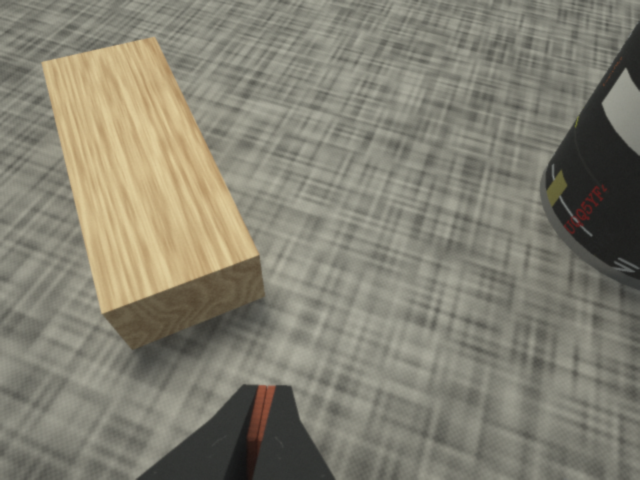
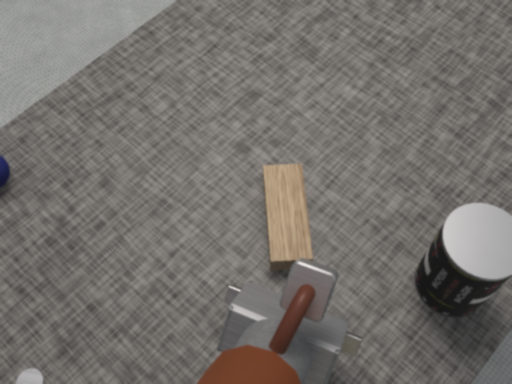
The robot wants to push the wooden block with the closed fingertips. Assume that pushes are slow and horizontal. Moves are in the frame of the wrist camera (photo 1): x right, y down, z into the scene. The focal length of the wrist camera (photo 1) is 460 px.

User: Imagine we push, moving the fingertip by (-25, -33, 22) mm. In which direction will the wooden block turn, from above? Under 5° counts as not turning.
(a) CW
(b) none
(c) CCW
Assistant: b

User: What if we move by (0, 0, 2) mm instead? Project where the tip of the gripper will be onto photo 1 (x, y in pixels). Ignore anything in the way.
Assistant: (267, 402)

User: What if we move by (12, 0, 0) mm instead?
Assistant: (311, 404)
